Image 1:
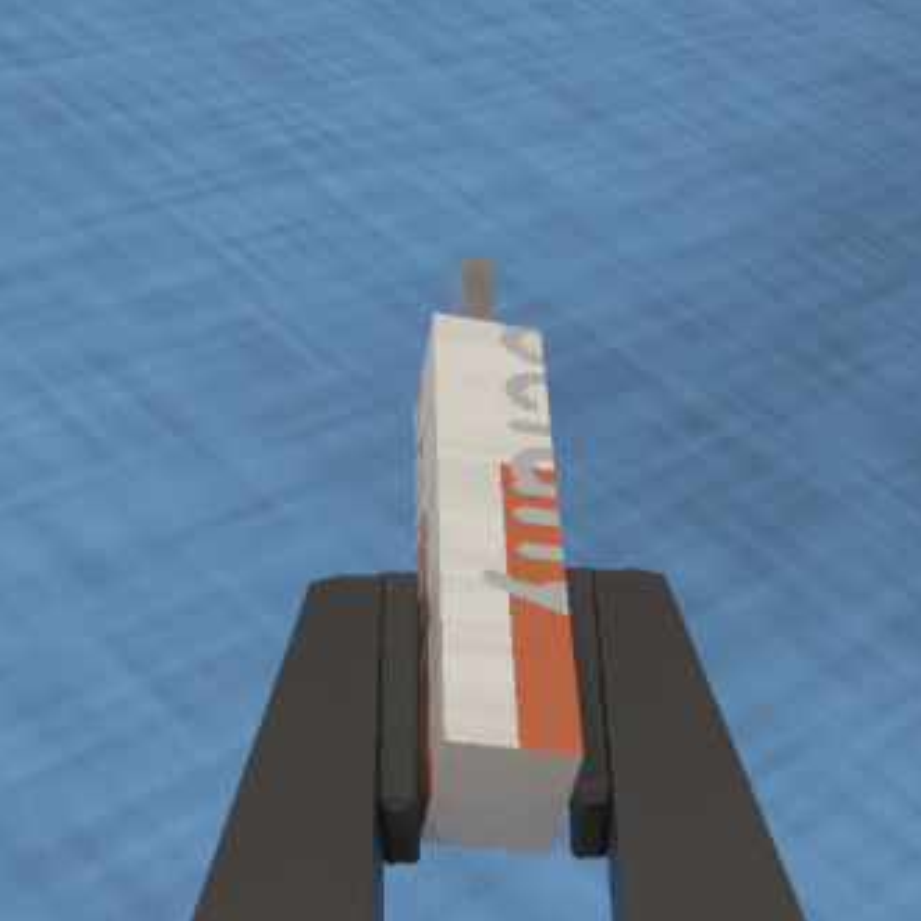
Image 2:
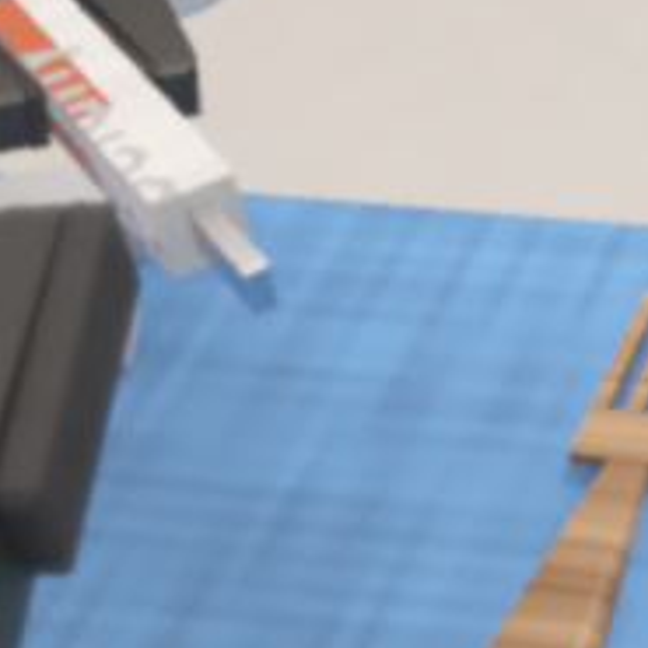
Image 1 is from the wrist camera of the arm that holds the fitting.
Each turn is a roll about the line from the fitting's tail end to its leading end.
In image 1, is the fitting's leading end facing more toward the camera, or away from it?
Away

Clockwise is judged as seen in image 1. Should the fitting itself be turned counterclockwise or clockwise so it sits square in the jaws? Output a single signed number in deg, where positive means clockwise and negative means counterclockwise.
-12.0
